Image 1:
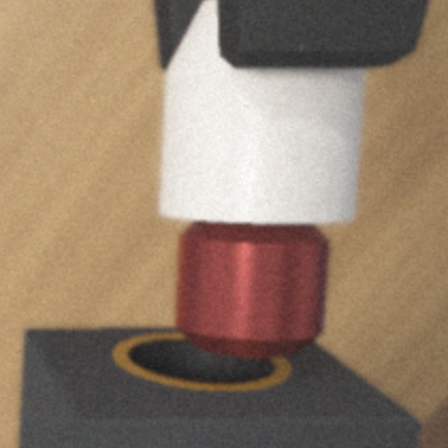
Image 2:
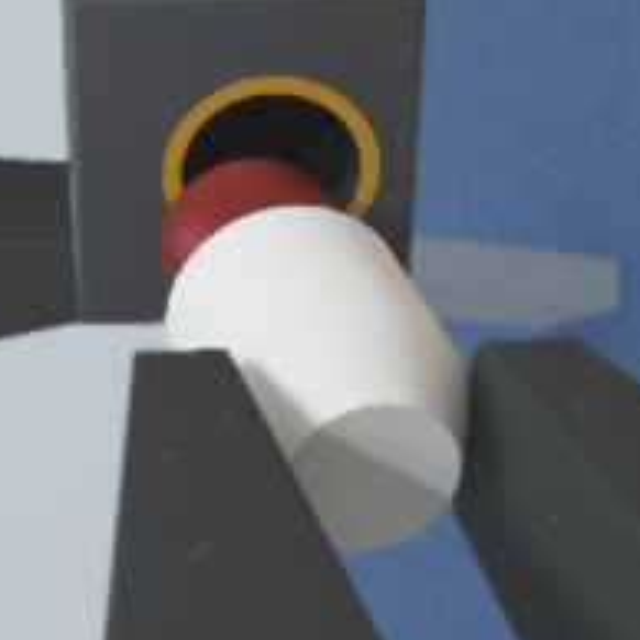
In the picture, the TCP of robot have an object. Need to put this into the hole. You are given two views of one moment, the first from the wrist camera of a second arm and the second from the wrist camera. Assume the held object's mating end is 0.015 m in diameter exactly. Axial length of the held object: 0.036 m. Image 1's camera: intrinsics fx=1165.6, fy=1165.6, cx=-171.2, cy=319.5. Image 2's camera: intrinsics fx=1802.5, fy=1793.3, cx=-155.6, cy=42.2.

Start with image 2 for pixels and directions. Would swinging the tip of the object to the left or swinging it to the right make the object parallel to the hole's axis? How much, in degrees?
Right, 8°
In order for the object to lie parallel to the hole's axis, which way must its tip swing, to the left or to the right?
Right
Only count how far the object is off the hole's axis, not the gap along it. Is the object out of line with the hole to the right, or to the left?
left
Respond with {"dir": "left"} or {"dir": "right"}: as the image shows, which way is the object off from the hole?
{"dir": "left"}
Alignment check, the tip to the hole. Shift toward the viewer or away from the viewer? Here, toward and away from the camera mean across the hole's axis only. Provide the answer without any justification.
Toward
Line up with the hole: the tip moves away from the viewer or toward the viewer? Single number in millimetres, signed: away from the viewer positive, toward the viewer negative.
-3
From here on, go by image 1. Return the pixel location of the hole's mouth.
(200, 360)
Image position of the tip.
(245, 348)
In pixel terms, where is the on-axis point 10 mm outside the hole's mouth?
(209, 271)
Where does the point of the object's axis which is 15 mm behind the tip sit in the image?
(254, 205)
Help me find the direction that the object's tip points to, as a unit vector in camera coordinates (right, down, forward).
[0.00, 0.99, 0.17]
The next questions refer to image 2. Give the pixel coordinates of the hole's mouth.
(270, 172)
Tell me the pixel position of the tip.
(239, 223)
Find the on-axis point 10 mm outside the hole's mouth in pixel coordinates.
(286, 229)
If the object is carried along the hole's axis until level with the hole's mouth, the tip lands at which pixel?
(236, 210)
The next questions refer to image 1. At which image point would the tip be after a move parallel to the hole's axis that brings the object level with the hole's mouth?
(243, 368)
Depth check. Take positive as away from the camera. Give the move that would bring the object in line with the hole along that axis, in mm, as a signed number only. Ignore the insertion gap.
+1
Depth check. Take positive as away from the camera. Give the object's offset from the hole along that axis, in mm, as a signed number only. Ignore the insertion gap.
-1
